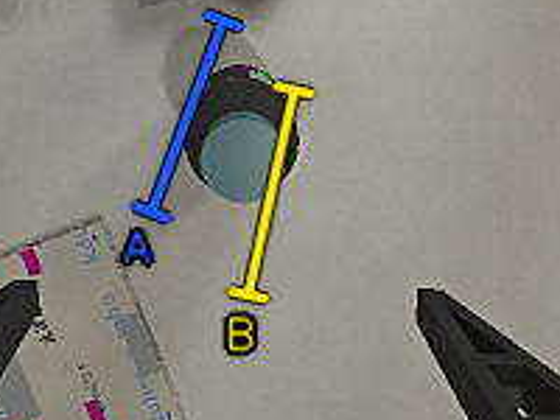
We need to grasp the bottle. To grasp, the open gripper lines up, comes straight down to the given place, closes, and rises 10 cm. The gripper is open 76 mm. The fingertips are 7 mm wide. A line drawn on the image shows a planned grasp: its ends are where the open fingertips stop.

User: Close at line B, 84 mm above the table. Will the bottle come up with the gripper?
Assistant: No
